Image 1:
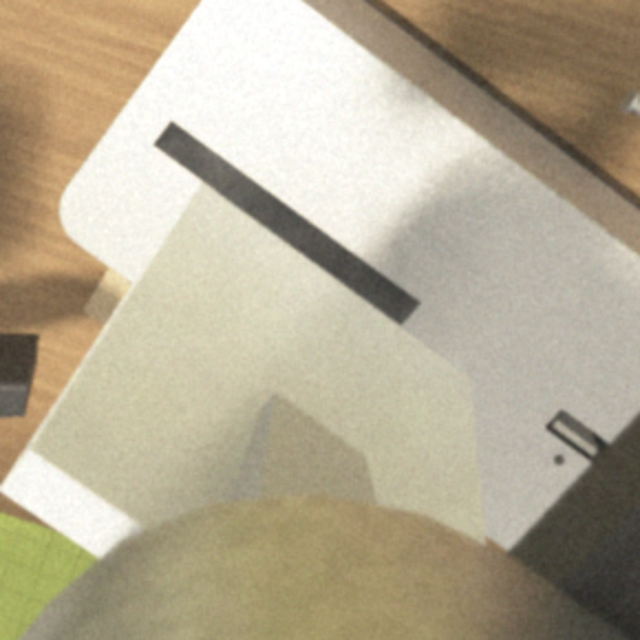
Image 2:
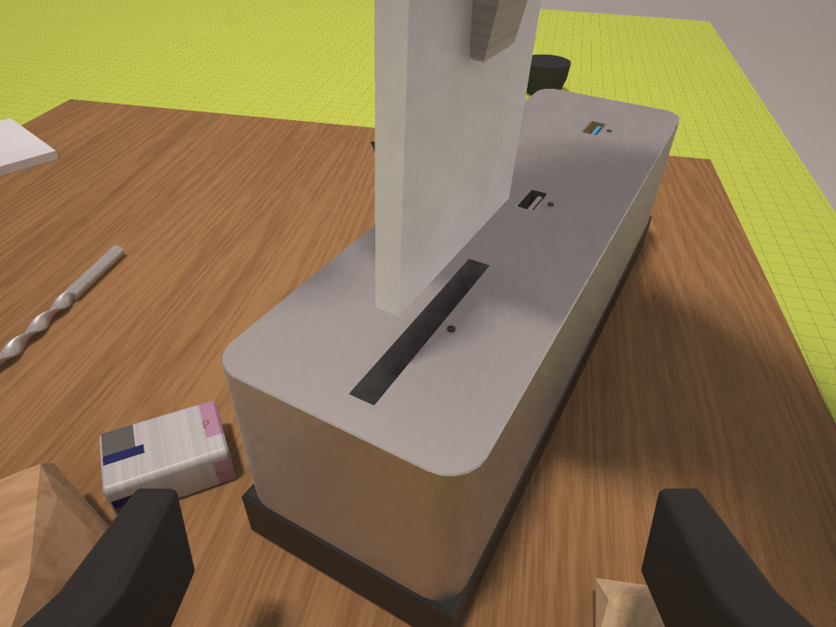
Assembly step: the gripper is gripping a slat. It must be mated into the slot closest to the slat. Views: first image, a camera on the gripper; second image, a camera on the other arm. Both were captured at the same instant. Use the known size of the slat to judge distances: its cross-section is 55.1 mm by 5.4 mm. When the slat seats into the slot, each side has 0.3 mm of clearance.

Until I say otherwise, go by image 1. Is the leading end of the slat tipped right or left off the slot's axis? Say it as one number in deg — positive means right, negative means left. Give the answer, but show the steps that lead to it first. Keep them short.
Leading end at (328, 292)
30 mm back along its center line: (307, 394)
If it were straight, that would be at (311, 390)
The difference has a component of 2.3 px left
At about 7.47 px/mm, that's 2.3 / 7.47 = 0.3 mm
Its back end leans asin(0.3 / 30) = 1° that way, so its leading end points right
Answer: 1

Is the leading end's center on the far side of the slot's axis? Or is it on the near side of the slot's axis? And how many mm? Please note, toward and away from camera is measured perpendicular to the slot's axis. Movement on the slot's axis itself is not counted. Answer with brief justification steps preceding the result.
Image 1: leading end at (328, 292), slot at (288, 224)
Image 2: leading end at (451, 245), slot at (428, 321)
Let g be the gap along the axis, d the offset away from image 1's camera, and s the offset to the right in image 1
s ≈ 9.4 mm
In image 1 it looks 8.5 mm out along the axis: 0.38 g + 0.92 d - 0.07 s = 8.5
In image 2 it looks 17.2 mm out along the axis: 0.76 g - 0.04 d + 0.64 s = 17.2
Solving: g = 14.9 mm, d = 3.8 mm
Answer: 3.8 mm to the far side

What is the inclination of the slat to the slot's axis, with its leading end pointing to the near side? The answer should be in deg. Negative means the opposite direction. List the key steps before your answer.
If it were straight, the slat would be seen about 26° from end-on
It's seen about 27° from end-on
Its back end leans 27 - 26 = 1° to the far side, so its leading end points to the near side
Answer: 1

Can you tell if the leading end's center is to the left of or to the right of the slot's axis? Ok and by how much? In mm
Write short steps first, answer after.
Leading end at (328, 292), slot at (288, 224)
Gap along the axis ≈ 14.7 mm
Pushed straight in, it lands at (334, 256)
Its miss has a component of 52.6 px right
Scale that way ≈ 5.58 px/mm
Offset = 52.6 / 5.58 = 9.4 mm
Answer: 9.4 mm right

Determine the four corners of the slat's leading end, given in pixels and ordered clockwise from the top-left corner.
(201, 181), (469, 376), (449, 399), (183, 206)

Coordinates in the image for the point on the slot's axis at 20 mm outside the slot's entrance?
(273, 271)

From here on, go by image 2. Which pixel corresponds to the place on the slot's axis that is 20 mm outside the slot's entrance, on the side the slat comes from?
(431, 247)

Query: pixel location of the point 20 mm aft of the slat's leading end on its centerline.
(459, 163)

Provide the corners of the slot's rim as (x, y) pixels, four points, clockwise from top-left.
(468, 258), (489, 265), (374, 405), (348, 394)

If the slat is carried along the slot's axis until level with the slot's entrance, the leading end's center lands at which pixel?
(447, 297)
